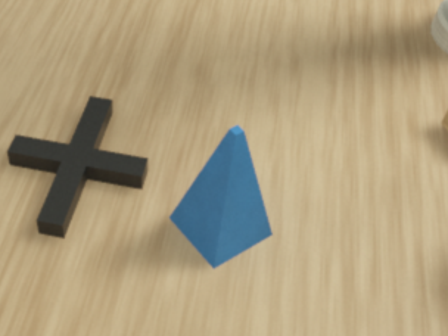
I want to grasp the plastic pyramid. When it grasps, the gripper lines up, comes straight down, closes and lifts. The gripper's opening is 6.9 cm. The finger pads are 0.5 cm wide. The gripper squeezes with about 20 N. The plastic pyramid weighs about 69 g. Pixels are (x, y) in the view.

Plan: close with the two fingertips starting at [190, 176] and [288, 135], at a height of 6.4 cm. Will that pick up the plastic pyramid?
Yes.
